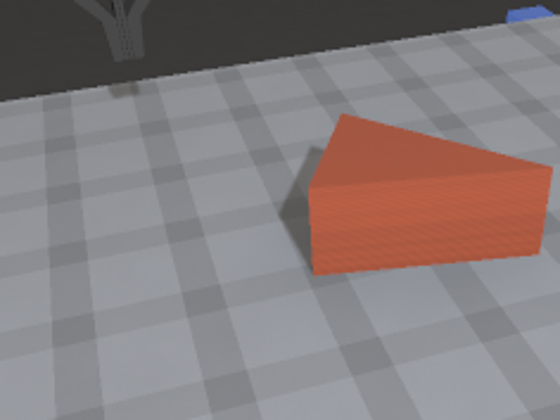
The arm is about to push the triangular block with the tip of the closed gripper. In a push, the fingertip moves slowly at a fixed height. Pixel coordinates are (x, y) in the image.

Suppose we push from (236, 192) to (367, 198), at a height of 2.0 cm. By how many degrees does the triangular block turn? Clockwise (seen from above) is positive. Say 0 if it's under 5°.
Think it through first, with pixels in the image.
In the image, it goes mostly right.
The center of mass is at (398, 198).
The push's line passes through the center of mass.
Pushing right, through the center of mass, slides it with almost no turn.
Answer: 0
